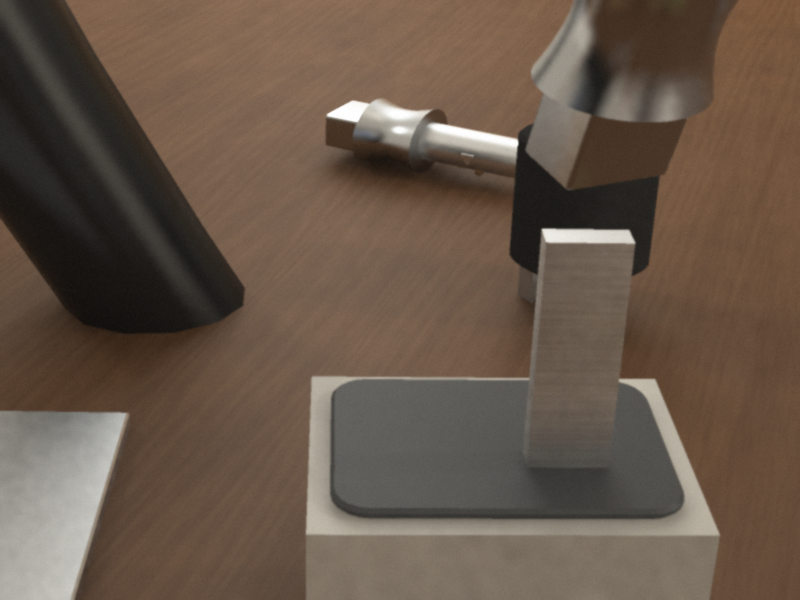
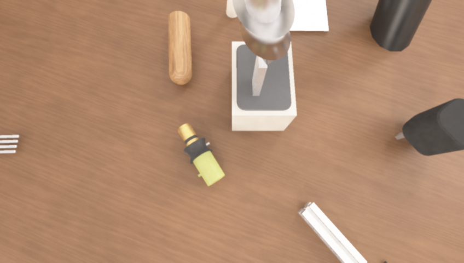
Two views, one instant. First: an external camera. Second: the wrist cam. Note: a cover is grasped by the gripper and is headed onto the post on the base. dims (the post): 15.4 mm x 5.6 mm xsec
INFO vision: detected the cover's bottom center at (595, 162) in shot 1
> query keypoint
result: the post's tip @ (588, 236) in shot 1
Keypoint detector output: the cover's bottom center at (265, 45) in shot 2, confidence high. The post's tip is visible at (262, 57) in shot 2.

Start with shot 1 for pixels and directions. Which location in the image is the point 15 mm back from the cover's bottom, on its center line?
(623, 85)

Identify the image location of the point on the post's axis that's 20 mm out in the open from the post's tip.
(599, 126)

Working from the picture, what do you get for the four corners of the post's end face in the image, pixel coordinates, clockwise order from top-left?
(541, 229), (629, 230), (635, 243), (546, 242)

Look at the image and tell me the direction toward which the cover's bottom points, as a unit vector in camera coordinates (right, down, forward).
[-0.22, 0.79, 0.58]

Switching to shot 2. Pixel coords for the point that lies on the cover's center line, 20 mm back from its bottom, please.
(264, 28)

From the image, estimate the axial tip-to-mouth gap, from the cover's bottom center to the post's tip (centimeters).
1.3 cm

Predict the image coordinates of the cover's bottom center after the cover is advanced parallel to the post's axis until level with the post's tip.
(262, 57)

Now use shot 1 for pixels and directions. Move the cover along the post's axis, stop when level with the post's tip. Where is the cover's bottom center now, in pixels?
(588, 236)

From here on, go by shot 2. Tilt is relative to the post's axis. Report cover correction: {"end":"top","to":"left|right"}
{"end":"top","to":"right"}

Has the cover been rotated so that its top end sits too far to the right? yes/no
no

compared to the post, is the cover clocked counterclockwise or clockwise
counterclockwise

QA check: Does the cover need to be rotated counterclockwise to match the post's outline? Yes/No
No

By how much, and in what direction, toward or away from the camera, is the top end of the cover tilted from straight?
13° toward the camera
